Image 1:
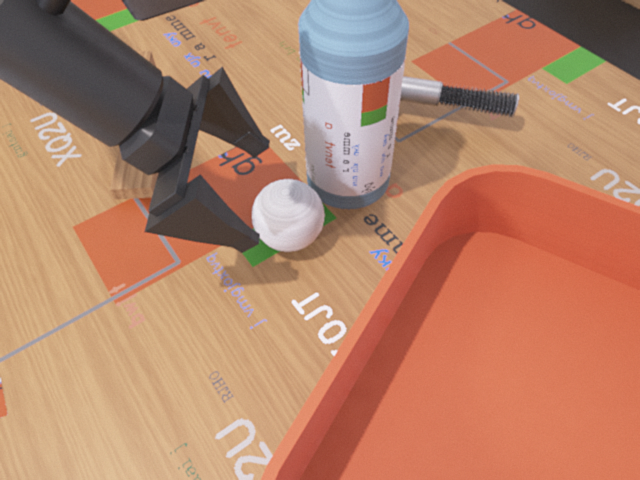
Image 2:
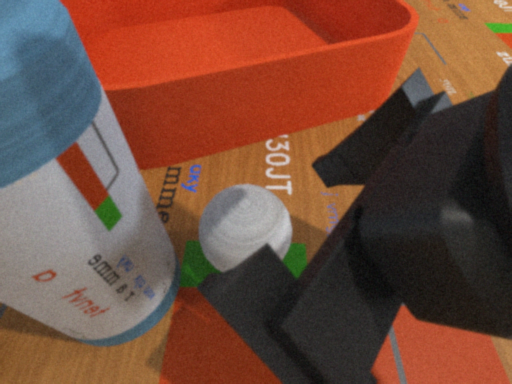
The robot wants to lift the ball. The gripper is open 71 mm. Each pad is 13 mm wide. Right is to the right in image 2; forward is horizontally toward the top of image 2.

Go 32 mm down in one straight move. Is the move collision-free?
Yes.
